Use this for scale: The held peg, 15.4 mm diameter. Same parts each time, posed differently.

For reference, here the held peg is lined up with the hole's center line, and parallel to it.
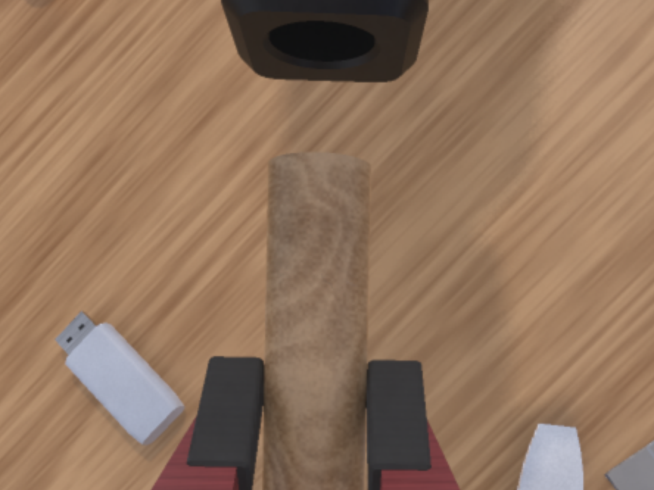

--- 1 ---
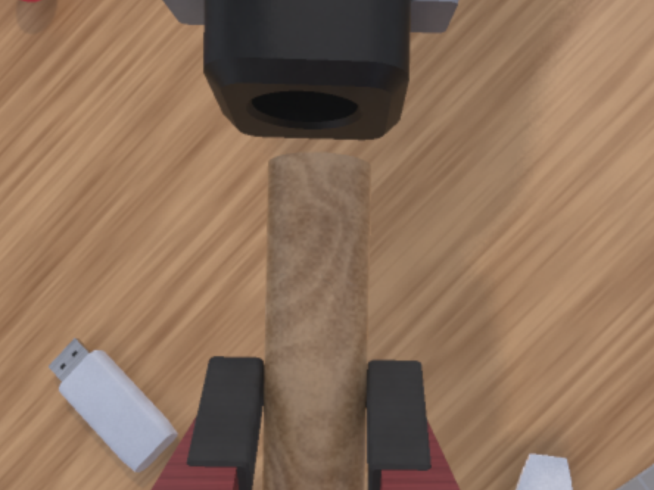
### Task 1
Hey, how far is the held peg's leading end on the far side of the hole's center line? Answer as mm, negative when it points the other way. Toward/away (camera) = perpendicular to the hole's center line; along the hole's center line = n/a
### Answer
-0.5
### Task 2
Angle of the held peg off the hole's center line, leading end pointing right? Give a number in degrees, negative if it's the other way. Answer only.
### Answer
0.0
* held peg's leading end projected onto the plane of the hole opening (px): (320, 111)
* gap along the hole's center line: 8.1 mm

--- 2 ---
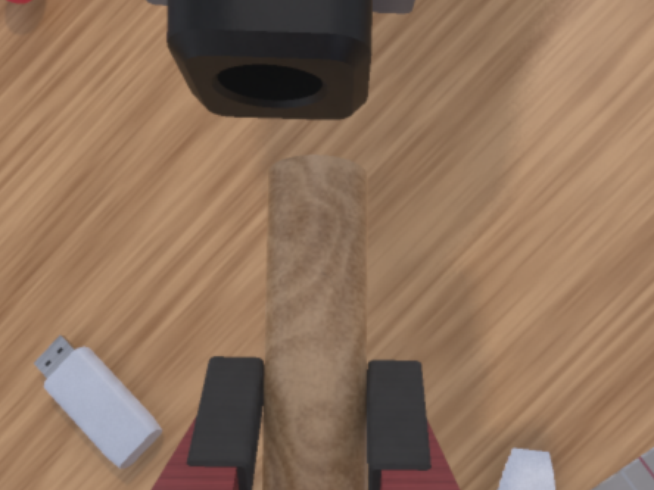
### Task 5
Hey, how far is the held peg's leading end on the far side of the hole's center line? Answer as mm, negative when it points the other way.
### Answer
2.7
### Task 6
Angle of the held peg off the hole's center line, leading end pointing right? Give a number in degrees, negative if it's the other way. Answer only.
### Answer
-0.3
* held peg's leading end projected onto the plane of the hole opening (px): (319, 96)
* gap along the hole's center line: 12.1 mm

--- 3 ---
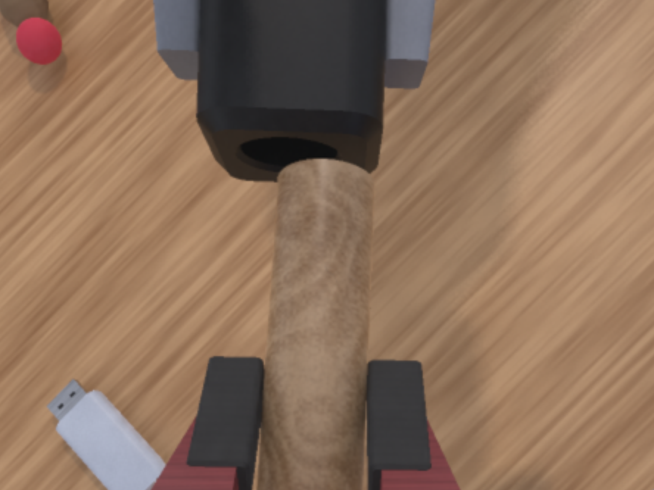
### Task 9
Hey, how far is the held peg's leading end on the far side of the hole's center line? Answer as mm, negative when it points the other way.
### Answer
-3.8
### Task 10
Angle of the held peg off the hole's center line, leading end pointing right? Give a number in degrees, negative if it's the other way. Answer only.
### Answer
1.6
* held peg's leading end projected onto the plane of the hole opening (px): (327, 150)
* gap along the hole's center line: 5.3 mm

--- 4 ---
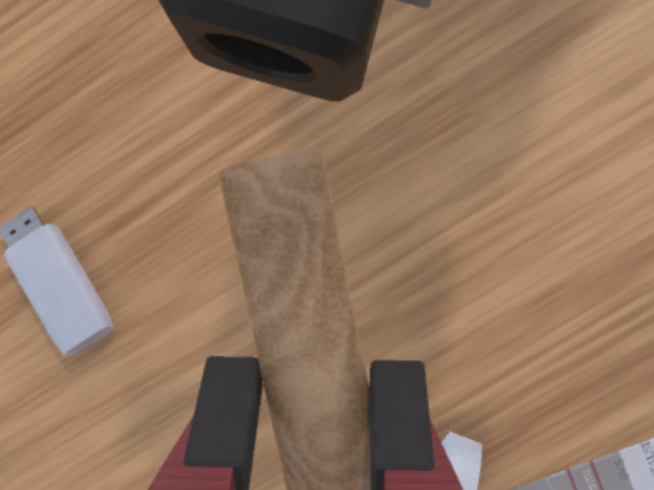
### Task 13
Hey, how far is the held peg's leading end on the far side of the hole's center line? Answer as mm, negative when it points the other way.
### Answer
-1.0
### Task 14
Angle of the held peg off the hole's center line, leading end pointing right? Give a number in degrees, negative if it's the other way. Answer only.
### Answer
-25.8
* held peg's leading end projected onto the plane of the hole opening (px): (294, 69)
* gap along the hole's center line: 13.8 mm
